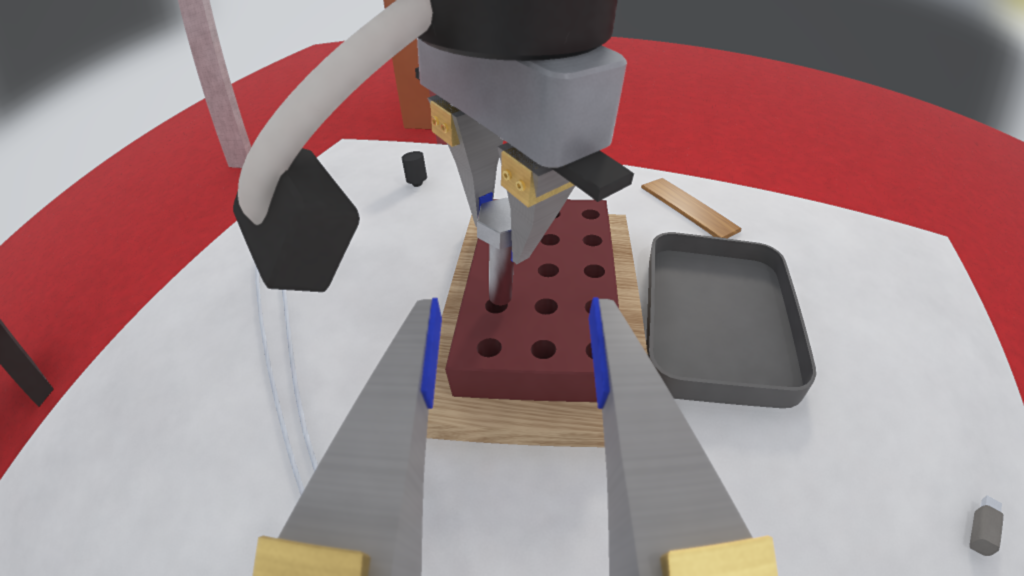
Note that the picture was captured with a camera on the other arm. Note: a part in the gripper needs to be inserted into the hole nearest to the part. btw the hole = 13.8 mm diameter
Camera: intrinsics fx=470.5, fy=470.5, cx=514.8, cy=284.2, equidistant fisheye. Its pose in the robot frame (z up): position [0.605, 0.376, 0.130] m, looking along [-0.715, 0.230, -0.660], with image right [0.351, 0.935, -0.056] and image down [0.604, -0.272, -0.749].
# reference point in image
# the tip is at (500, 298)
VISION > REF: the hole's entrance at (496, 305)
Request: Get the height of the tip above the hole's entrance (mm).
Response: 5.0

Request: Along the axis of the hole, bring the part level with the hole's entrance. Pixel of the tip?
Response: (500, 304)

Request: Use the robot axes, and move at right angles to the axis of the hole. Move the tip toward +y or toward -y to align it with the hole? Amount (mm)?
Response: 2.7 mm -y

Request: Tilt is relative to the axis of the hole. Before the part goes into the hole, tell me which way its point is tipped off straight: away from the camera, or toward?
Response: Away

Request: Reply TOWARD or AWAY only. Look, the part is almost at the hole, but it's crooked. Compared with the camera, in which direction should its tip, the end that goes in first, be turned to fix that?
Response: TOWARD

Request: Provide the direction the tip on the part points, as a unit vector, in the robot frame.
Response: [-0.17, -0.05, -0.99]

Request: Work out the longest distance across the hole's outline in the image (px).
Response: 23

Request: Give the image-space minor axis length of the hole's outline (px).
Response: 16

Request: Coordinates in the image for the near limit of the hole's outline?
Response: (497, 313)

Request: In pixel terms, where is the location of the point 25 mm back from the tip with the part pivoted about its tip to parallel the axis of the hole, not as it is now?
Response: (496, 265)

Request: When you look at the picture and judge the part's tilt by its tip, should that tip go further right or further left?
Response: The tip should go further right.
